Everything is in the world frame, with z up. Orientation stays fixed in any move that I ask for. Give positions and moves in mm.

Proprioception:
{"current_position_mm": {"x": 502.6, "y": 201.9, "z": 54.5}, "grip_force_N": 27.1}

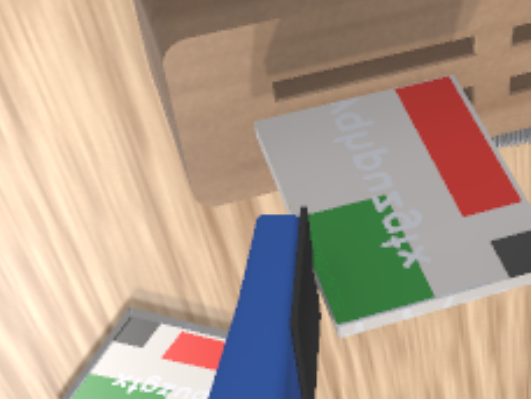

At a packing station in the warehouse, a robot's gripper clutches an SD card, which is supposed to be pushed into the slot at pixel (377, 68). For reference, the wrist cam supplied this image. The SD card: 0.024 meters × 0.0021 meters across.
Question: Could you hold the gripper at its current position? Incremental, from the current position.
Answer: {"x": 0.0, "y": 0.0, "z": 0.0}

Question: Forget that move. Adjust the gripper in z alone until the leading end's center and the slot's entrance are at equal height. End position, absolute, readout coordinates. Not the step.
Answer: {"x": 502.6, "y": 201.9, "z": 51.8}
